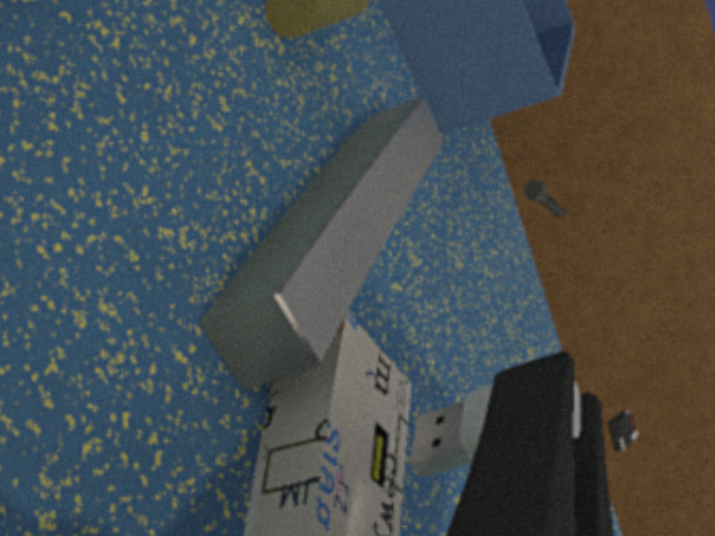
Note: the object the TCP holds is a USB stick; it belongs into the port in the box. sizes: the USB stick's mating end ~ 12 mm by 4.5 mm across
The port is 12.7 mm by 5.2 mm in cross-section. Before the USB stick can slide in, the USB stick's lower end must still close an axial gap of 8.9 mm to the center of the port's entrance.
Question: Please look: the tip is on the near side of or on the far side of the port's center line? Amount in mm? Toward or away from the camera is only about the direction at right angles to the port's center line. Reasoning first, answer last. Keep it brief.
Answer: Tip at (419, 445), port at (379, 455)
Gap along the axis ≈ 8.9 mm
Pushed straight in, it lands at (379, 455)
Its miss has a component of 0.0 px to the far side
Scale that way ≈ 2.53 px/mm
Offset = 0.0 / 2.53 = 0.0 mm
So: 0.0 mm
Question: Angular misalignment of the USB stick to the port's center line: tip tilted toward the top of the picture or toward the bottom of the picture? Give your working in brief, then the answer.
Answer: Tip at (419, 445)
10 mm back along its center line: (464, 432)
If it were straight, that would be at (466, 434)
The difference has a component of 2.6 px toward the top of the picture
At about 5.48 px/mm, that's 2.6 / 5.48 = 0.5 mm
Its rear end leans asin(0.5 / 10) = 3° that way, so its tip points toward the bottom of the picture
So: Down
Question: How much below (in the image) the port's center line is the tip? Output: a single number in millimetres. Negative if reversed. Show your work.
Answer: Tip at (419, 445), port at (379, 455)
Gap along the axis ≈ 8.9 mm
Pushed straight in, it lands at (379, 455)
Its miss has a component of 0.1 px toward the bottom of the picture
Scale that way ≈ 5.21 px/mm
Offset = 0.1 / 5.21 = 0.0 mm
So: 0.0
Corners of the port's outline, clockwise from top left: (375, 420), (389, 433), (383, 490), (369, 477)
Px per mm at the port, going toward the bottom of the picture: 5.2
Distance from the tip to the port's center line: 0.0 mm
